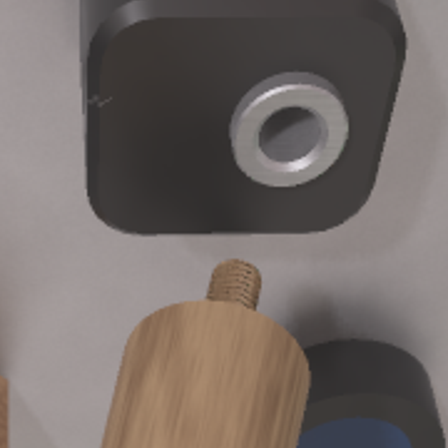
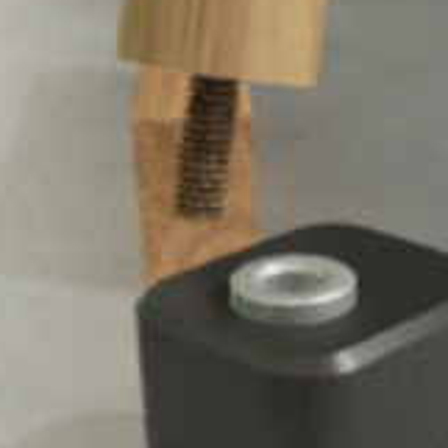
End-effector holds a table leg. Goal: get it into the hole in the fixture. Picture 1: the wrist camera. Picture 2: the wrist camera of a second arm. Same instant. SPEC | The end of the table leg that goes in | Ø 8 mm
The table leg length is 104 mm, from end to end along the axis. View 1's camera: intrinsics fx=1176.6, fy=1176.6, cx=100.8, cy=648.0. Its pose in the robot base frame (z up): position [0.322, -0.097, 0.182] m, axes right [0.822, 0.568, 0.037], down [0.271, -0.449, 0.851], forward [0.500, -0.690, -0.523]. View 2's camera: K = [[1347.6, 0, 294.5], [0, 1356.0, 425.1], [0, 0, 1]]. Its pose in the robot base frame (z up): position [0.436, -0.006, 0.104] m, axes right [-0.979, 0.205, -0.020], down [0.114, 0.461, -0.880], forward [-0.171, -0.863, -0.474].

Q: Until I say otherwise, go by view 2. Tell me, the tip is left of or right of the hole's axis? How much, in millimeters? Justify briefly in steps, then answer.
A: Tip at (198, 218), hole at (292, 276)
Gap along the axis ≈ 1.0 mm
Pushed straight in, it lands at (199, 225)
Its miss has a component of 91.1 px left
Scale that way ≈ 7.53 px/mm
Offset = 91.1 / 7.53 = 12.1 mm
Answer: left, 12.1 mm
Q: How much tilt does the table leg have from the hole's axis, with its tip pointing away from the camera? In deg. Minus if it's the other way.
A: -11
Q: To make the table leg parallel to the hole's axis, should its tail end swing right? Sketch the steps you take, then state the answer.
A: Tip at (198, 218)
20 mm back along its center line: (216, 70)
If it were straight, that would be at (190, 73)
The difference has a component of 25.0 px right
At about 7.51 px/mm, that's 25.0 / 7.51 = 3.3 mm
Its tail end leans asin(3.3 / 20) = 9° that way, so its tip points left
Answer: no
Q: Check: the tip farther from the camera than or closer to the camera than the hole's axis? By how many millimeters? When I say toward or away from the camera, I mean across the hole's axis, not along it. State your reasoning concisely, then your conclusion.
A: View 2: tip at (198, 218), hole at (292, 276)
View 1: tip at (236, 278), hole at (290, 139)
Let g be the gap along the axis, d the offset away from view 2's camera, and s the offset to the right in view 2
s ≈ -12.1 mm
In view 2 it looks 8.3 mm out along the axis: 0.93 g + 0.38 d + 0.01 s = 8.3
In view 1 it looks -11.7 mm across the axis (right is positive): -0.87 d - 0.49 s = -11.7
Solving: g = 0.8 mm, d = 20.3 mm
Answer: farther, 20.3 mm
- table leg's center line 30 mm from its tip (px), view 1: (203, 425)
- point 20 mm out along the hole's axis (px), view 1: (309, 237)
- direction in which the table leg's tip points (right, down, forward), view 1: [0.21, -0.84, 0.49]
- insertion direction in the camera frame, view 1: [-0.04, -0.85, 0.52]
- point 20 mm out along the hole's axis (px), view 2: (289, 119)
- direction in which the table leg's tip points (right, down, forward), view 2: [-0.14, 0.95, 0.29]
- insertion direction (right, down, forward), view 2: [0.02, 0.88, 0.47]
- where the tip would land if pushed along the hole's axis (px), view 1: (236, 273)
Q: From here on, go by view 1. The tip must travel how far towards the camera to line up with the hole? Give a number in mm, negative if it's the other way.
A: 20.9
